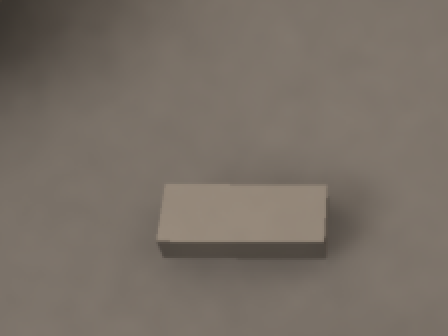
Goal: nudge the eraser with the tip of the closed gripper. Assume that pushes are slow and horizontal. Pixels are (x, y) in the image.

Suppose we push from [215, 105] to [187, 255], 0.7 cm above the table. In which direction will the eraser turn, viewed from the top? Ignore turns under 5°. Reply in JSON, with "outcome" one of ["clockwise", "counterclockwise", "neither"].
{"outcome": "counterclockwise"}
